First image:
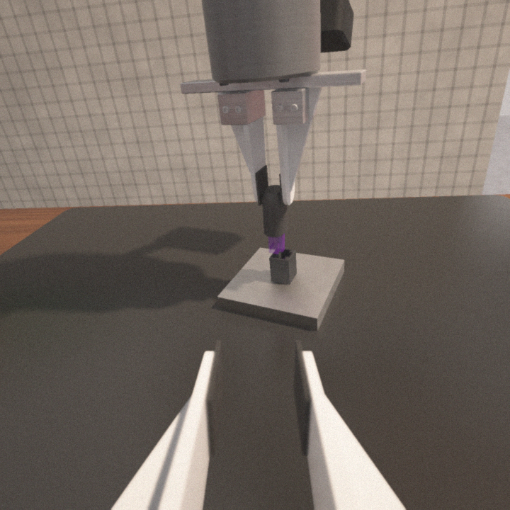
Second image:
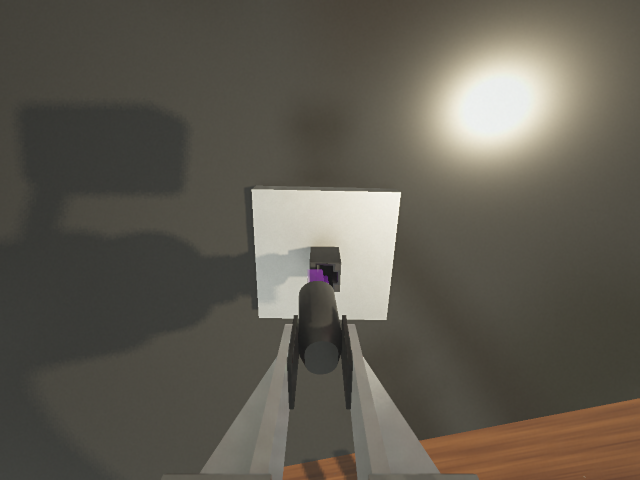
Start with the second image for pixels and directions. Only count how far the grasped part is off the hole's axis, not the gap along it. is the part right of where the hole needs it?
no

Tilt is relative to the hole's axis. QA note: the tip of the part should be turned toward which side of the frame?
Right

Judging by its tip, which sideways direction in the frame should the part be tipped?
Right

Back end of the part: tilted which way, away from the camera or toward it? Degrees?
Away from the camera, 3.4°

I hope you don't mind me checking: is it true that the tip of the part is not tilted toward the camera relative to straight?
No
